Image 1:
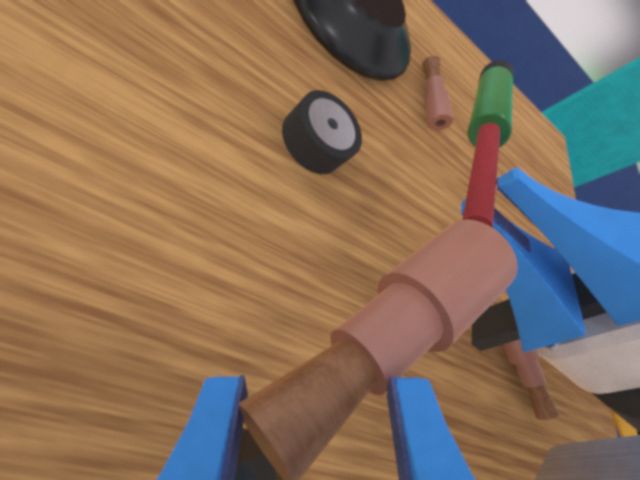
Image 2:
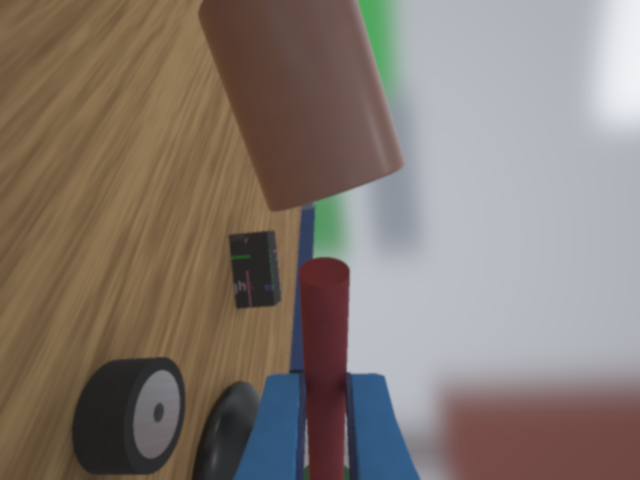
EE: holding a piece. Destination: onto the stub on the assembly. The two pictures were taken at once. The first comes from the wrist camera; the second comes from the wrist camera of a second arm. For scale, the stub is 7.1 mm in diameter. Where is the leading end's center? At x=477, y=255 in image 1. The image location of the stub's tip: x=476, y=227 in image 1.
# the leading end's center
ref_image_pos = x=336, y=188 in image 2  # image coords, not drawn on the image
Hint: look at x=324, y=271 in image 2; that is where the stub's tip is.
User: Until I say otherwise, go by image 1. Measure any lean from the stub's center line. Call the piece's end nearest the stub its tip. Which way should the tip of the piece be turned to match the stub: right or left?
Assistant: Left
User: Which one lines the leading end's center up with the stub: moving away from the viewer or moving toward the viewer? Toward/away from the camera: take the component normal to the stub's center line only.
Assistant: away
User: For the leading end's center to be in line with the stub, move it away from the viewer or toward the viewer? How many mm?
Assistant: away, 1.4 mm
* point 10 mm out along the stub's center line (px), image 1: x=473, y=253
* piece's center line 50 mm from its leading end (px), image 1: x=301, y=411
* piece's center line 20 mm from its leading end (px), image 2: x=281, y=21
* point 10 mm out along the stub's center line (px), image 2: x=323, y=205
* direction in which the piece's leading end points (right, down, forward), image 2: [0.32, 0.93, 0.18]
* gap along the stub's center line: 12.2 mm
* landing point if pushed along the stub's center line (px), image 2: x=335, y=269
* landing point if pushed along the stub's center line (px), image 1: x=481, y=223
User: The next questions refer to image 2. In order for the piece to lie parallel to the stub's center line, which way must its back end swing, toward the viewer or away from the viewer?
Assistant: toward
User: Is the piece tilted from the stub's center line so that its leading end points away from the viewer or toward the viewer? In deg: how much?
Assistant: toward, 20°
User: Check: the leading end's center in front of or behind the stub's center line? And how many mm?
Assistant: behind, 0.4 mm
